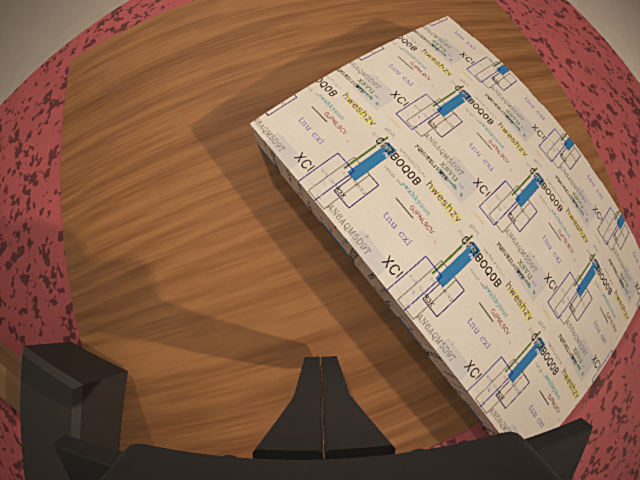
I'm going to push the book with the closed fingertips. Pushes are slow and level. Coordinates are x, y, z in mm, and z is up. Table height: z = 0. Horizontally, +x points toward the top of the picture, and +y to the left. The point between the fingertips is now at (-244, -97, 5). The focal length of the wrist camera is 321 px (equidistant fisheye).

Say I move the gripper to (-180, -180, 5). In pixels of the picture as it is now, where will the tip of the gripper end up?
(490, 222)

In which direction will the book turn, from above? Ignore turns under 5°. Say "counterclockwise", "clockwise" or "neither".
neither

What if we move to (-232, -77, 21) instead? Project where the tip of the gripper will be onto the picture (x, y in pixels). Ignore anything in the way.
(269, 343)
